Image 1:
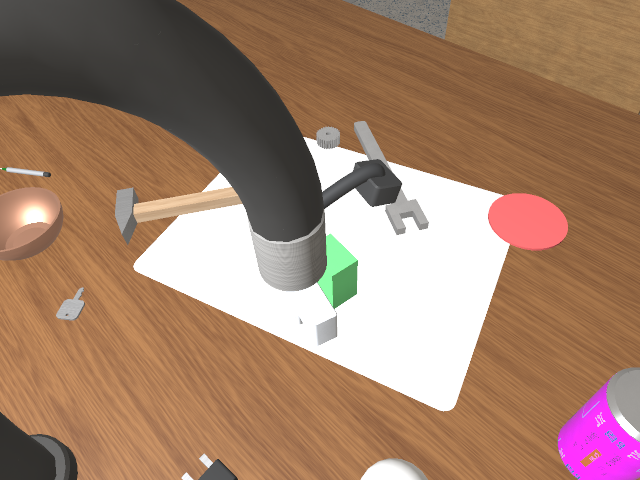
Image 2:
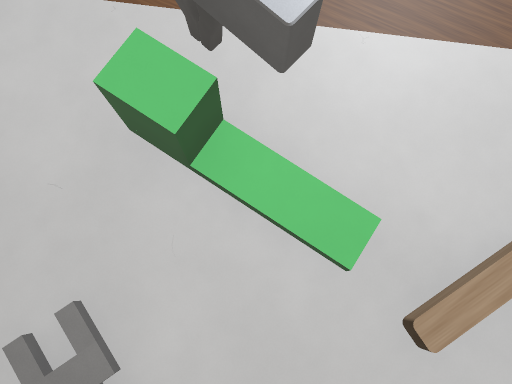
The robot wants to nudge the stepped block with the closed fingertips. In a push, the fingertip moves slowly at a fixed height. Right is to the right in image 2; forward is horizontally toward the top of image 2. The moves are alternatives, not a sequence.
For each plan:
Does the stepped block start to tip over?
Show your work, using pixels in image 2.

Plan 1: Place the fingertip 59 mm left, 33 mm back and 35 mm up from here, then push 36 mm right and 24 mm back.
Center of mass: (205, 135)
Path: (92, 52) to (154, 91)
The push is 49 mm up, and the edge of the base is 115 mm past the center of mass.
Tipping takes table friction over about 2.3, and most tables have less.
Answer: No.

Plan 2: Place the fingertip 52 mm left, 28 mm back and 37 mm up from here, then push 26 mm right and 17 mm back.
Center of mass: (205, 135)
Path: (104, 43) to (150, 72)
The push is 51 mm up, and the edge of the base is 116 mm past the center of mass.
Tipping takes table friction over about 2.3, and most tables have less.
Answer: No.
